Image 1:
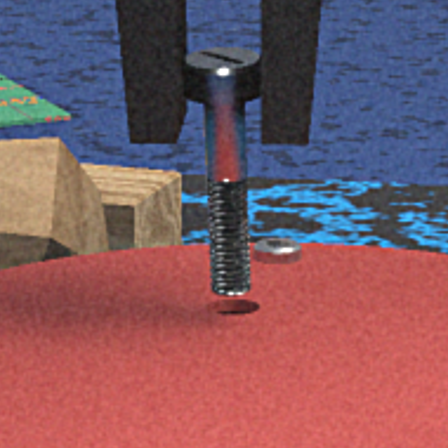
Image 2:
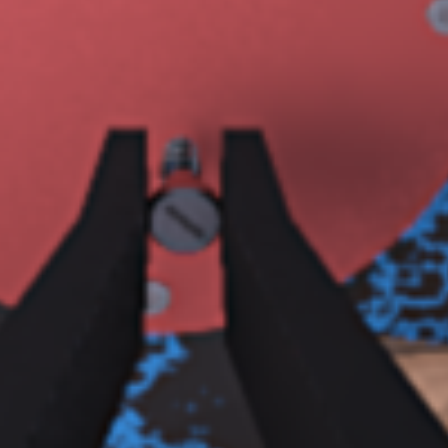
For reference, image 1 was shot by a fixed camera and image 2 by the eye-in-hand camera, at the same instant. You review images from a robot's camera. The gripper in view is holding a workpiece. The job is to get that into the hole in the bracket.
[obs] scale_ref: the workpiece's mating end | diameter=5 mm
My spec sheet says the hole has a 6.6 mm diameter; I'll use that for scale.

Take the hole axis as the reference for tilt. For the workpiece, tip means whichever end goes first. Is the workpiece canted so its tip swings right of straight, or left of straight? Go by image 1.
Right
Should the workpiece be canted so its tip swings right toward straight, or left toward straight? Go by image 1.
Left
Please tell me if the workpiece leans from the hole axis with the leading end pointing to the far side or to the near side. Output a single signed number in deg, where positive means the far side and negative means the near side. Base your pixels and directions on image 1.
+5
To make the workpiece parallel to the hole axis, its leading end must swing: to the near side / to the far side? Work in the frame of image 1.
near side
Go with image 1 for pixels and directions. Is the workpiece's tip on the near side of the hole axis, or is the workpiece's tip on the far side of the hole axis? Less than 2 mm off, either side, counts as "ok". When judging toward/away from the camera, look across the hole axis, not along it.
near side
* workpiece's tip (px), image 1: [231, 289]
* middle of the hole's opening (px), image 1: [233, 306]
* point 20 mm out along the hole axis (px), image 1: [232, 144]
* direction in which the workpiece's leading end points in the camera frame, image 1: [0.03, 0.87, 0.49]
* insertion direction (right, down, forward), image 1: [0.00, 0.91, 0.41]
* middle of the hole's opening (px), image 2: [180, 170]
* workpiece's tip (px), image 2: [180, 152]
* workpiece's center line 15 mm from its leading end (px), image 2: [182, 187]
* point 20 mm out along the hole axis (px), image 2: [179, 230]
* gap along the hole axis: 3.6 mm
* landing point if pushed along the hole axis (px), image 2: [180, 142]
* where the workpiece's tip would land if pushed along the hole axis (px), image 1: [231, 318]
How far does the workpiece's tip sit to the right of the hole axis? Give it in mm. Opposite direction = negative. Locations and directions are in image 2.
0.0
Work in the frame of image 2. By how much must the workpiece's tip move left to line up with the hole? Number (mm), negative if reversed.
0.0
